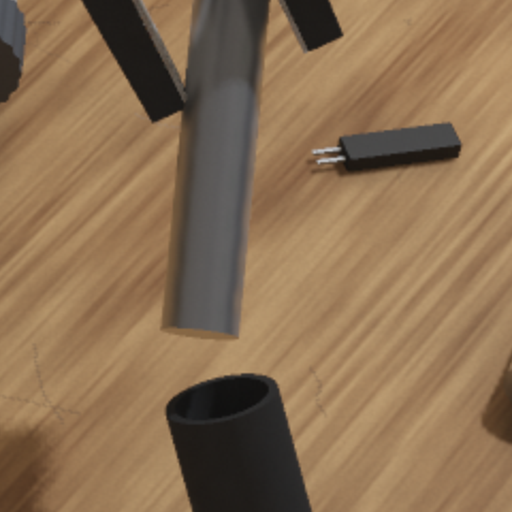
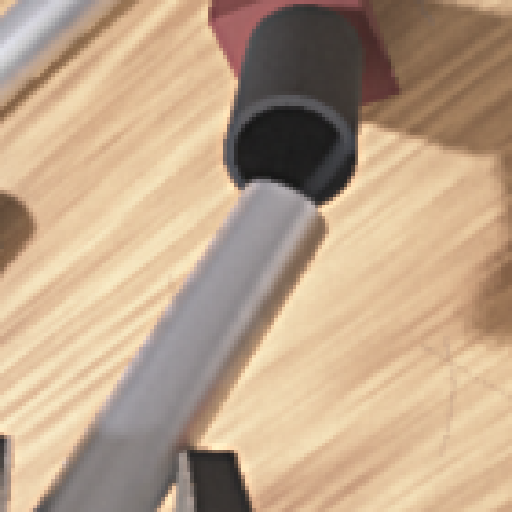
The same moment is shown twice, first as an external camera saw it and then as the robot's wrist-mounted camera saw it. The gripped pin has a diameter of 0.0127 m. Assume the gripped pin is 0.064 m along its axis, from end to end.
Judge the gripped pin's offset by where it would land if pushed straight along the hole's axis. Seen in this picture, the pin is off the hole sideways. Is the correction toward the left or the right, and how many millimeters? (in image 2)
Toward the left, 0.6 mm
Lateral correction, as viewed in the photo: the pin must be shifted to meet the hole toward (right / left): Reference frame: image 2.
Left
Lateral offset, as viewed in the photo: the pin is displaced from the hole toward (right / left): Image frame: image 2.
Right
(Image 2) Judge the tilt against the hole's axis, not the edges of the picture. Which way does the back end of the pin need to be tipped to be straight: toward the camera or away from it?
The back end needs to be tipped toward the camera.
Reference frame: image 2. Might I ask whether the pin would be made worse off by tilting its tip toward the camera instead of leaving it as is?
Yes
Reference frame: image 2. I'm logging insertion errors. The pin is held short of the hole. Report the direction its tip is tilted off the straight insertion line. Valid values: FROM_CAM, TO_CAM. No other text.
TO_CAM
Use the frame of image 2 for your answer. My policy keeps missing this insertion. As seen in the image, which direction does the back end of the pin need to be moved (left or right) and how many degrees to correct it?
Right, 20.6 degrees
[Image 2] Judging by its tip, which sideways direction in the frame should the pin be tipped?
Left
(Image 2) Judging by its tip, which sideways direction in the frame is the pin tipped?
Right
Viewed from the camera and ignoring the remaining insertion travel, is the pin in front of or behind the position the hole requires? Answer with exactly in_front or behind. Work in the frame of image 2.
behind
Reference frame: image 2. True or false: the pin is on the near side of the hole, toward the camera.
False
